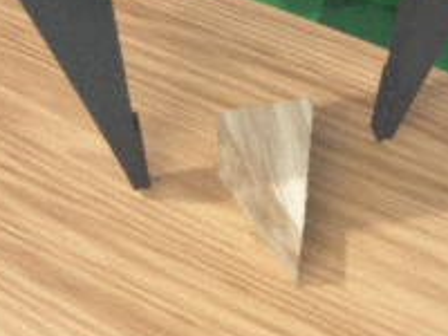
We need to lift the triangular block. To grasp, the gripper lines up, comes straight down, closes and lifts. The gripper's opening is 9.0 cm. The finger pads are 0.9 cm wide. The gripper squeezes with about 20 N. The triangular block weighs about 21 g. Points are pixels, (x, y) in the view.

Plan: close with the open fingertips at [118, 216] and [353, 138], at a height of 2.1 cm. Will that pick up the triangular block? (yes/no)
yes
